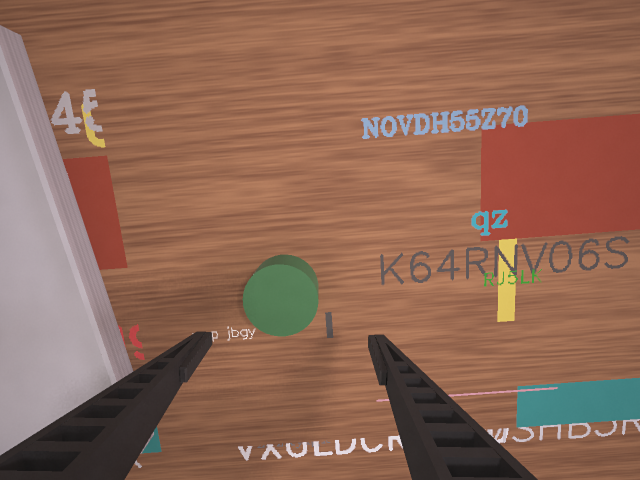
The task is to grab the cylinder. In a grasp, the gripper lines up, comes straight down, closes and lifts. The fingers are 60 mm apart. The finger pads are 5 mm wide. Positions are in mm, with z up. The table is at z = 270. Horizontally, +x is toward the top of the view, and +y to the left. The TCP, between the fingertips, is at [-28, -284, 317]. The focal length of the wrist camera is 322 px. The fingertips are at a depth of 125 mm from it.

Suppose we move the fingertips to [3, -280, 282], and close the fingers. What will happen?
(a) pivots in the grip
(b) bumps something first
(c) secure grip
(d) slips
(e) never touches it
e

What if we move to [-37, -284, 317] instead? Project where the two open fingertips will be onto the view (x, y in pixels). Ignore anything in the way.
[213, 358] and [367, 360]

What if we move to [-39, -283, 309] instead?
[218, 352] and [362, 355]

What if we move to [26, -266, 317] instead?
[153, 195] and [321, 198]
